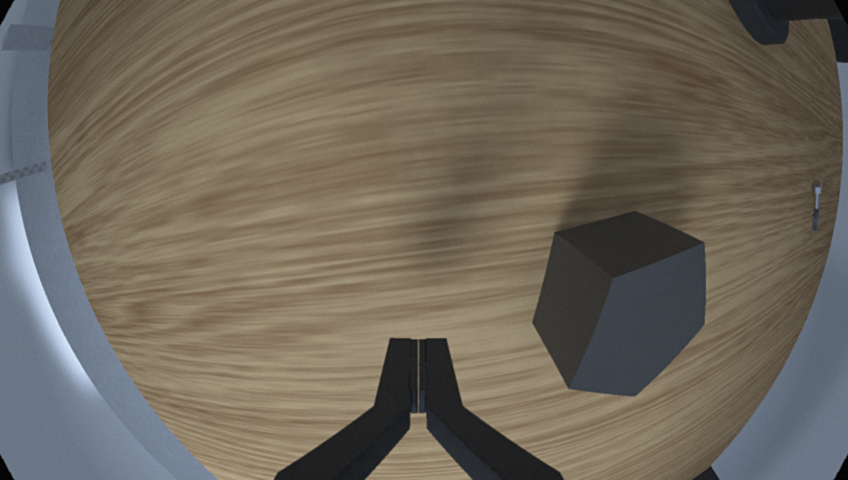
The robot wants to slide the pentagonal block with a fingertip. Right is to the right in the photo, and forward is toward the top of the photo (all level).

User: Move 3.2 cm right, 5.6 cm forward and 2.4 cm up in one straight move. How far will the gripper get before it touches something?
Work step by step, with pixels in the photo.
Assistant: Path of the gripper's tip: (418, 350) to (563, 211)
Height above the table: 2.3 cm to 4.7 cm
Nothing is in the way.
Answer: All the way
